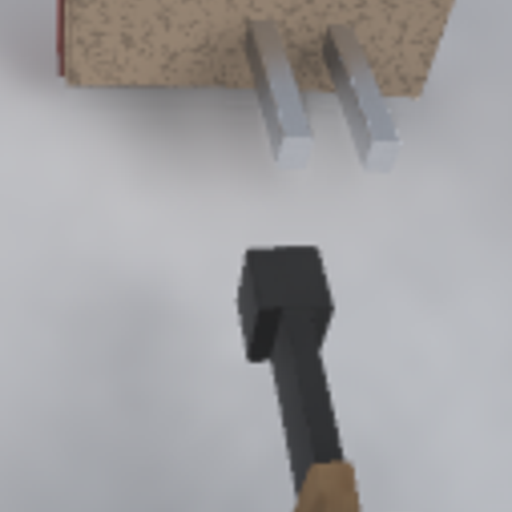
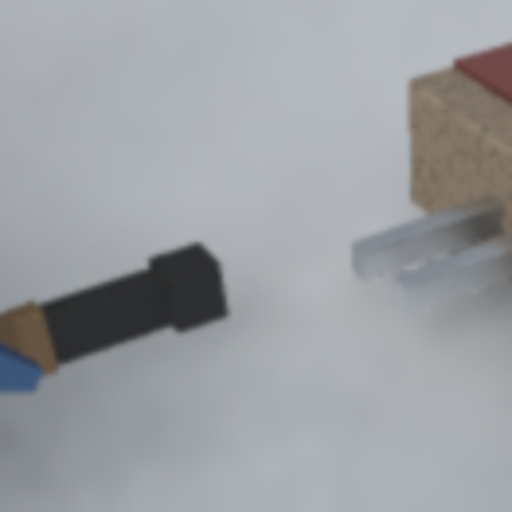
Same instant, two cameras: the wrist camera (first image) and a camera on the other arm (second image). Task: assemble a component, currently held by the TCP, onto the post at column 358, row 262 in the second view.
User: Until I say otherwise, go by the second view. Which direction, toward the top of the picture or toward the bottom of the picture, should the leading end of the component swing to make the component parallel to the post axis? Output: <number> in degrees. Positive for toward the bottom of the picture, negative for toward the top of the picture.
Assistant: 0
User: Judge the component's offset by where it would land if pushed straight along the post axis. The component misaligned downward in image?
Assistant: No
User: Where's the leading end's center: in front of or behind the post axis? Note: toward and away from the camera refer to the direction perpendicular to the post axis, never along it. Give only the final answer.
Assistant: Behind
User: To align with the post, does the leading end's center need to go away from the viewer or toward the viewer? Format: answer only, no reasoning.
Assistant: Toward
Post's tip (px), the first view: [295, 153]
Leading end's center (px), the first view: [276, 274]
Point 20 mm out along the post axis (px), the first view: [323, 254]
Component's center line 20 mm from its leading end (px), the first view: [304, 406]
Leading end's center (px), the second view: [214, 279]
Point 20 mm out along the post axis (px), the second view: [258, 297]
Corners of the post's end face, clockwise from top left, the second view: [350, 240], [363, 252], [365, 283], [352, 272]
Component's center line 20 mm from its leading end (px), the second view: [107, 315]
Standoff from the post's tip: 25 mm
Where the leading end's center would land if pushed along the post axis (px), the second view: [337, 236]
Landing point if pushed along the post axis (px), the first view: [246, 144]
